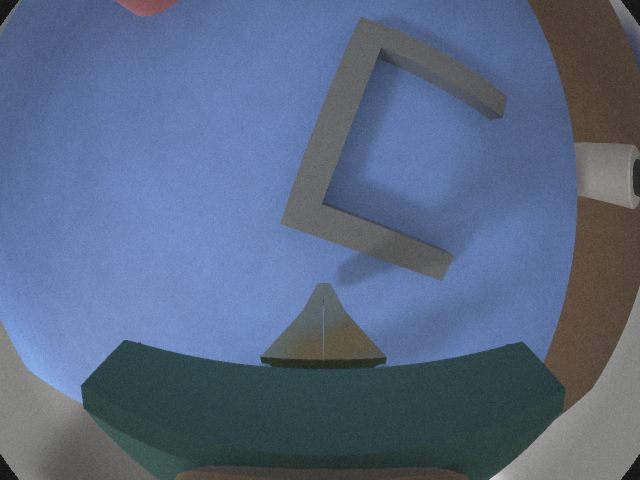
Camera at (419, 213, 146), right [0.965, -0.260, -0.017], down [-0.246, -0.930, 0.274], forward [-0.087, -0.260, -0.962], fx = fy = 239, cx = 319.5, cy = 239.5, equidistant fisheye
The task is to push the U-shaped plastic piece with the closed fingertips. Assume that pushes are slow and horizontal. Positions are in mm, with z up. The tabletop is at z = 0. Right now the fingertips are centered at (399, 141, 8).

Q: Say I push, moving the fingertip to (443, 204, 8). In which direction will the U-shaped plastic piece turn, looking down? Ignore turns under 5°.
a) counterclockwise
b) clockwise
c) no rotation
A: c
